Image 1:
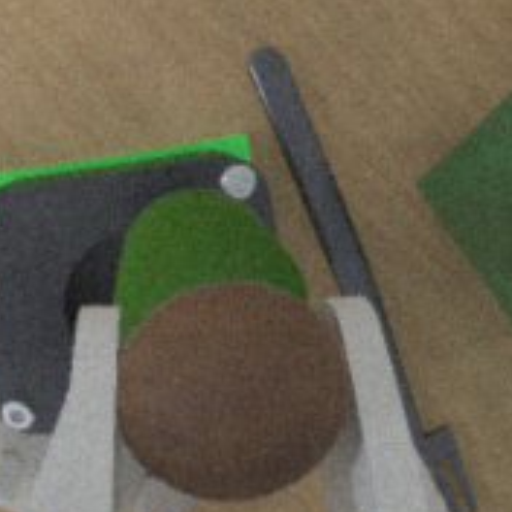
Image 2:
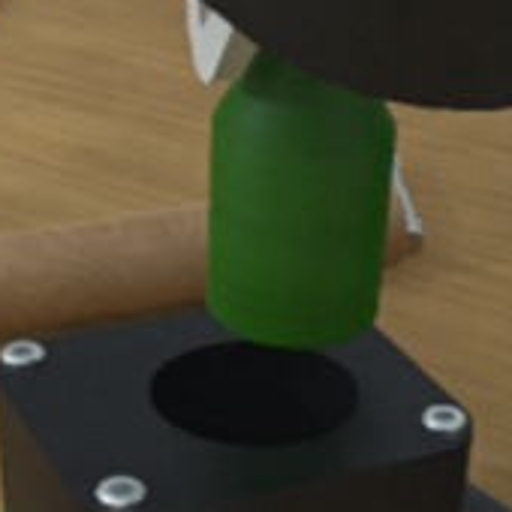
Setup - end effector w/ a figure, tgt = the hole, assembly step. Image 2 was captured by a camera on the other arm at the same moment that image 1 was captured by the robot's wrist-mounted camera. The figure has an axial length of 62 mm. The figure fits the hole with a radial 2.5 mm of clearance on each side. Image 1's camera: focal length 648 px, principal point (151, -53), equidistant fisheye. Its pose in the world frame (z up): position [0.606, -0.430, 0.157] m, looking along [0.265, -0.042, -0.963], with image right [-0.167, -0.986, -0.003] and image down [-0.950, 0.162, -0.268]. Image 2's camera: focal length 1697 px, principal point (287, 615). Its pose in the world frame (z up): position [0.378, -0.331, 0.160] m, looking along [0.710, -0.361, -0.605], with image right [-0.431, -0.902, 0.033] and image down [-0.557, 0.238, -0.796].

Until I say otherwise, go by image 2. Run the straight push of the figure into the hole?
No. Tilt the figure's rear end 4 degrees away from the camera, pivoting on its leading end. Shift the figure 0.005 m left and 0.013 m towards the camera. Then push it straight in.
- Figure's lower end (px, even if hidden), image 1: (196, 259)
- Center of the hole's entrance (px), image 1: (147, 306)
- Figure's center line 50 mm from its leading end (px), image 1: (231, 389)
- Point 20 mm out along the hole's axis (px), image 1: (145, 340)
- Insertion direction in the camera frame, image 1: [0.00, 0.27, 0.96]
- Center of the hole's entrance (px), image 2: (254, 390)
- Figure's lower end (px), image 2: (292, 303)
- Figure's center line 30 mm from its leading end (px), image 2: (304, 111)
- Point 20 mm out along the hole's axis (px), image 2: (257, 263)
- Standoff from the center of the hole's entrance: 0.008 m
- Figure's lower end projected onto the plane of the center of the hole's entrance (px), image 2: (290, 349)
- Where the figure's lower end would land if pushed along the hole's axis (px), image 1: (194, 250)

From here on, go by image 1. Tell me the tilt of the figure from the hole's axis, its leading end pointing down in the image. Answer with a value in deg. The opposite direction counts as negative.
-4

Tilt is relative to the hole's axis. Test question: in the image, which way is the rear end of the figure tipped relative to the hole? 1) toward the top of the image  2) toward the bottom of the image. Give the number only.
2
